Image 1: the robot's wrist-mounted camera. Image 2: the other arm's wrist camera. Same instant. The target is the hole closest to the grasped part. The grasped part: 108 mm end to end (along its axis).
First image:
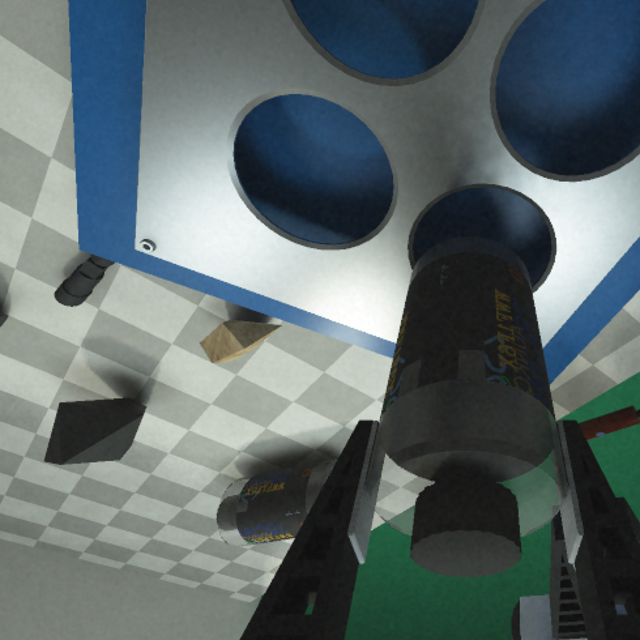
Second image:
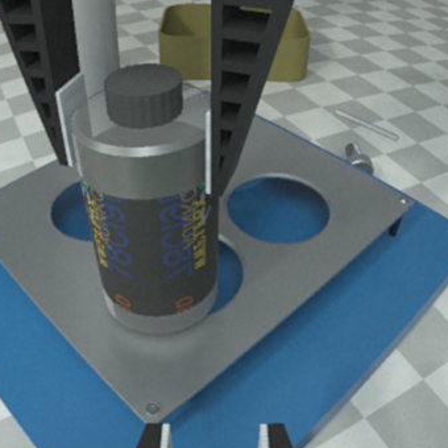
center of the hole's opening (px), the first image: x=482, y=254
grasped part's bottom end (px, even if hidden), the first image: x=470, y=286
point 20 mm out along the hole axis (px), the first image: x=482, y=281
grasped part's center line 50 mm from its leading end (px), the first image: x=468, y=371
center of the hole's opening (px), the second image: x=183, y=270
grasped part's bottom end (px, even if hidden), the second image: x=161, y=291
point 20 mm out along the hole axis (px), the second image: x=182, y=240
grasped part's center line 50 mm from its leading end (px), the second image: x=153, y=209
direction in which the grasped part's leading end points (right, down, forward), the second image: [-0.02, 0.69, 0.72]
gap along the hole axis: 0 mm
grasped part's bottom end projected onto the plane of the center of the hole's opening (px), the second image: x=161, y=291
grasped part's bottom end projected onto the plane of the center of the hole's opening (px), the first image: x=470, y=285
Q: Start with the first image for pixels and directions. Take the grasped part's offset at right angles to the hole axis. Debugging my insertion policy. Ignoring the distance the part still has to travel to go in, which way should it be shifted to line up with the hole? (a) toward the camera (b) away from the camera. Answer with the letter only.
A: a
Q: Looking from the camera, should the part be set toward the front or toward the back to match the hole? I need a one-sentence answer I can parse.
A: It should be set toward the front.
